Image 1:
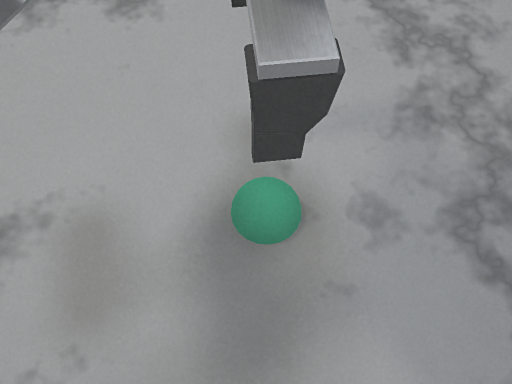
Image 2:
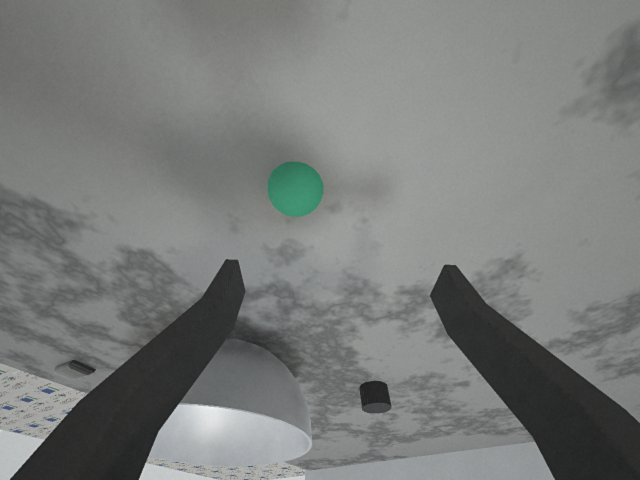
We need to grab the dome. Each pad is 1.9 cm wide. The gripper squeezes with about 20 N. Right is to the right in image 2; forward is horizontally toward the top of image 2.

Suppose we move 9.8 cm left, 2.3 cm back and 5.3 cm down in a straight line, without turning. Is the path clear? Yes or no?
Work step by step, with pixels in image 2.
Path of the gripper's tip: [339, 279] to [179, 242]
Height above the table: 8.2 cm to 2.8 cm
Nothing is in the way.
Answer: Yes
